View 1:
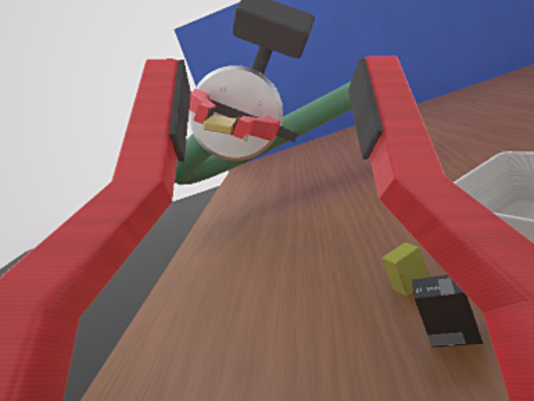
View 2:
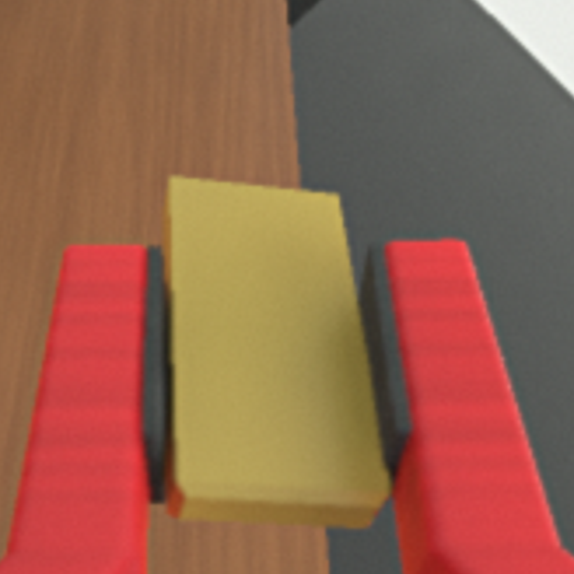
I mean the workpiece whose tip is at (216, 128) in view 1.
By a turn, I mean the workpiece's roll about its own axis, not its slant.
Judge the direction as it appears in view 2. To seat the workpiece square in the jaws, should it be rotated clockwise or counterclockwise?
Counterclockwise

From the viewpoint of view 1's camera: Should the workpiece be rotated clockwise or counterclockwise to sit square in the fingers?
Clockwise
